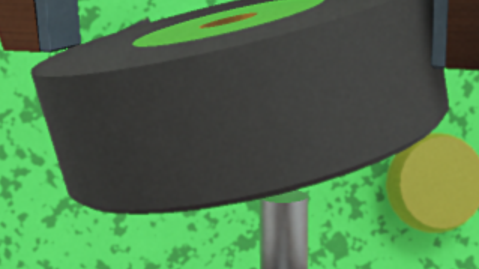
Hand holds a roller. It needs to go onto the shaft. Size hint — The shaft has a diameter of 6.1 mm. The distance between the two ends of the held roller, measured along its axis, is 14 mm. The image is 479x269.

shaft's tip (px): [283, 195]

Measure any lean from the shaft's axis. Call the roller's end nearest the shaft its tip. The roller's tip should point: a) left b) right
a

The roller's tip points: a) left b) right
b

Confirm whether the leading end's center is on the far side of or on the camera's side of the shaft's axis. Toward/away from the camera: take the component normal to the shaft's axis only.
camera's side

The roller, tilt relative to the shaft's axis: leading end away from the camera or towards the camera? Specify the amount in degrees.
1° away

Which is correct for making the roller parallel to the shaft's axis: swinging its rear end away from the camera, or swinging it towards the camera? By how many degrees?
1° away
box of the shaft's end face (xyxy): [258, 189, 308, 202]
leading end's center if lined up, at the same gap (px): [283, 131]
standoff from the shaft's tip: 7.8 mm
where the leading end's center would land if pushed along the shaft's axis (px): [258, 216]
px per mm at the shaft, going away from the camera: 2.2
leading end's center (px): [256, 147]
